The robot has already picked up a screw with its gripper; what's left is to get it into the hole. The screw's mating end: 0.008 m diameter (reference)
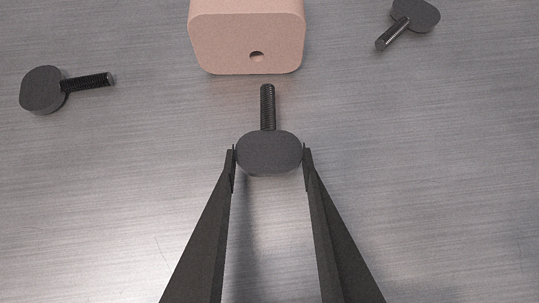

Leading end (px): [267, 87]
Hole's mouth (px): [256, 56]
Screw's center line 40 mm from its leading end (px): [268, 157]
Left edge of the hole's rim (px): [249, 56]
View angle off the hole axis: 48.0 degrees
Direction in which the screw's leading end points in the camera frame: [-0.02, -0.91, 0.41]
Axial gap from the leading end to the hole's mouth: 20.6 mm
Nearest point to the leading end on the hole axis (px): [256, 87]
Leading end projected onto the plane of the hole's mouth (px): [266, 56]
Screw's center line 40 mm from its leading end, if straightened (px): [268, 157]
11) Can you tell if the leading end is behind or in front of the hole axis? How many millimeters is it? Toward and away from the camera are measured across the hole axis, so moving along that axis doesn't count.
Behind, 0.4 mm
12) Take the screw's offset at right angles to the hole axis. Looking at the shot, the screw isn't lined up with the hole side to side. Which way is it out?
Right
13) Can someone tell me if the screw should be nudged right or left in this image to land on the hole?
It should be nudged left.
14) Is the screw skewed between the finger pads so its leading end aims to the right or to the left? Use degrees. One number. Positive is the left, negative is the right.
0.0
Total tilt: 0.0 degrees
